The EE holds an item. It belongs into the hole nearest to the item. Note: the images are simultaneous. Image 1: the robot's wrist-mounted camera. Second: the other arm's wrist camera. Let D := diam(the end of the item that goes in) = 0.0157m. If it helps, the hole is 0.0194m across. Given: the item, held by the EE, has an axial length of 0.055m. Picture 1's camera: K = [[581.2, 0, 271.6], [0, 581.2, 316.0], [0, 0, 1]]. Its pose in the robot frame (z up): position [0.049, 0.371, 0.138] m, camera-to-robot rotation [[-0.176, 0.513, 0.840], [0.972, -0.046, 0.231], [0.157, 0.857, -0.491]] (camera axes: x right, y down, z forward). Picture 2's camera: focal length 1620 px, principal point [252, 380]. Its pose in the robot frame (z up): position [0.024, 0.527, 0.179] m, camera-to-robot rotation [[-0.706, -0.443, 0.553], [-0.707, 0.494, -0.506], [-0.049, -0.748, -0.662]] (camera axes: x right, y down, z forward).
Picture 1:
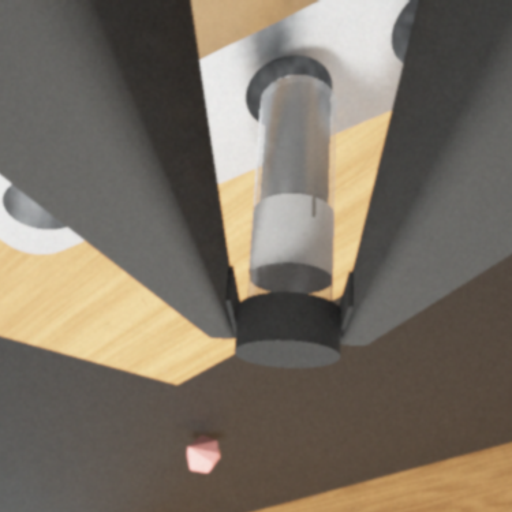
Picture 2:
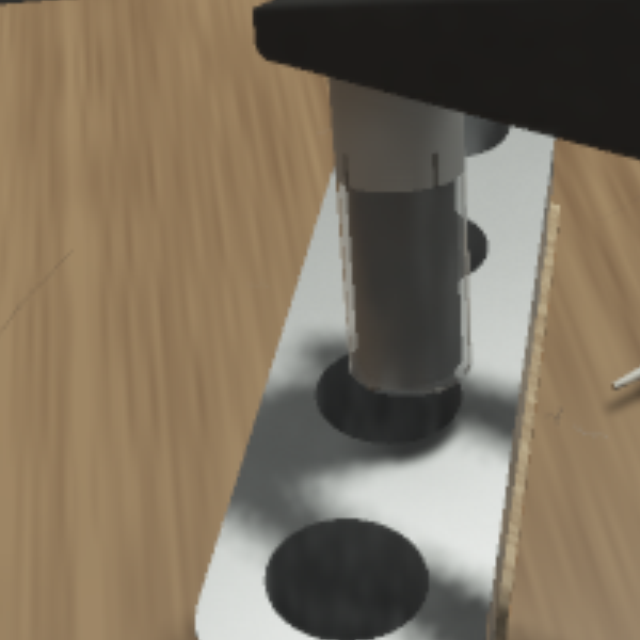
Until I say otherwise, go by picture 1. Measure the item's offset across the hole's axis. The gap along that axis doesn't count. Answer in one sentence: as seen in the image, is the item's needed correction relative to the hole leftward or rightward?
Its needed correction is leftward.
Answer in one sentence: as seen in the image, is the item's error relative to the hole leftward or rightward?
Its error is rightward.
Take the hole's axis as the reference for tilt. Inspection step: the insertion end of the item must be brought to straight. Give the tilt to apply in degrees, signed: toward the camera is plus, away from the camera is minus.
-8°
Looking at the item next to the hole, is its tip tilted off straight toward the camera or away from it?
Its tip is tilted off toward the camera.
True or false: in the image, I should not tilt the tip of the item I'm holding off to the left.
False
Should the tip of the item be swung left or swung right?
It should be swung left.
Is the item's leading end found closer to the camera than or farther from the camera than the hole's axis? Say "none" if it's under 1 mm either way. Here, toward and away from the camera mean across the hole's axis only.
closer
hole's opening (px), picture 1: [289, 94]
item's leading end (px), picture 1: [298, 99]
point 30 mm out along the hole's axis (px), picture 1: [315, 198]
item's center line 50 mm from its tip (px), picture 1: [288, 328]
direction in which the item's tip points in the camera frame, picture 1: [0.05, -0.95, 0.32]
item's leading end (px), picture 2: [410, 371]
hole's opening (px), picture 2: [388, 393]
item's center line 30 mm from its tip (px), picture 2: [398, 147]
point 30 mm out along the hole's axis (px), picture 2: [390, 208]
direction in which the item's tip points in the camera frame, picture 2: [0.09, 0.90, 0.42]
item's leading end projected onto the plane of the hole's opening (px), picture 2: [409, 407]
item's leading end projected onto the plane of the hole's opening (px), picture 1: [293, 79]
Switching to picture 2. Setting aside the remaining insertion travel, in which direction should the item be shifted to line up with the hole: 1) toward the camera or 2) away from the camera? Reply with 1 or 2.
2
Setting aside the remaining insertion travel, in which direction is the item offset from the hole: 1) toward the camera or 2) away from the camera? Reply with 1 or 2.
1
